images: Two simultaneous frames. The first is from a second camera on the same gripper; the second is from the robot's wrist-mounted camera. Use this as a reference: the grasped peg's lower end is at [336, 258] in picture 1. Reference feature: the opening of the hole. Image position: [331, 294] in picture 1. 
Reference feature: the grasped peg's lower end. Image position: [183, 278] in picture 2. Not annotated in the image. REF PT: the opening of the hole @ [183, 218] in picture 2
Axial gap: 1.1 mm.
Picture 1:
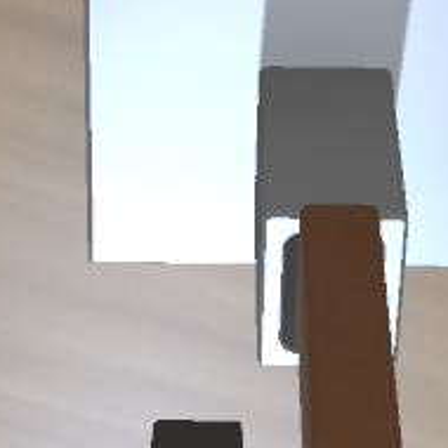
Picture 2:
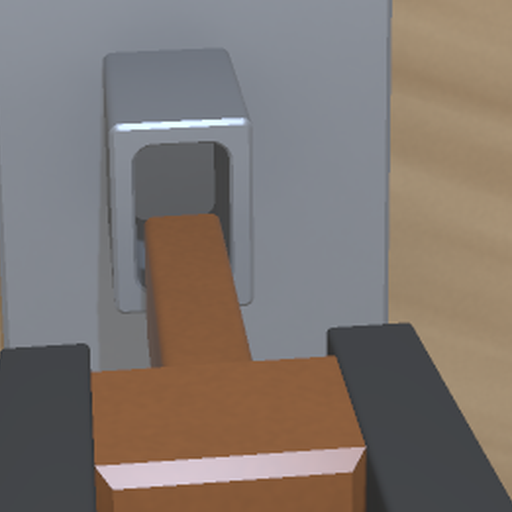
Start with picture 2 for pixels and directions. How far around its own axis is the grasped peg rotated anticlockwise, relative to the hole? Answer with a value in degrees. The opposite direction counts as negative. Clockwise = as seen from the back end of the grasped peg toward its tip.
0.0
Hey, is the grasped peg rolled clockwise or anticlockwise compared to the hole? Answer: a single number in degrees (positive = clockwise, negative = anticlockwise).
0.0
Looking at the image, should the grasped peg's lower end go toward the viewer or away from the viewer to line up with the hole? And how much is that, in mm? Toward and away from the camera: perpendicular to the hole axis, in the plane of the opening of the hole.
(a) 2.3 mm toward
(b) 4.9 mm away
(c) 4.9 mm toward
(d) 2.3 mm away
c
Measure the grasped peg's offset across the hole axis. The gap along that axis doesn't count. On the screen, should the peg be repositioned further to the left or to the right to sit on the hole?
It should be repositioned further to the right.
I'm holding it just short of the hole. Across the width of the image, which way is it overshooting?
To the left.
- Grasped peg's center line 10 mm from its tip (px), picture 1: [343, 350]
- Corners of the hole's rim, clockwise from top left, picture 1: [286, 233], [383, 234], [374, 352], [281, 351]
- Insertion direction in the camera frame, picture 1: [0.00, -0.48, 0.88]
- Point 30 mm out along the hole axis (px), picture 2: [216, 403]
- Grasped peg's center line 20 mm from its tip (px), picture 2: [203, 401]
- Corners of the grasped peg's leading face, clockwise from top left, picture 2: [143, 217], [219, 213], [221, 338], [147, 343]
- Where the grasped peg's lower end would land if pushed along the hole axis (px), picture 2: [182, 273]
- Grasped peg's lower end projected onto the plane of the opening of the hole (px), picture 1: [336, 249]
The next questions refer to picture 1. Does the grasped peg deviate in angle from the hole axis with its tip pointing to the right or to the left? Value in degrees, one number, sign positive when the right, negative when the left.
0.0
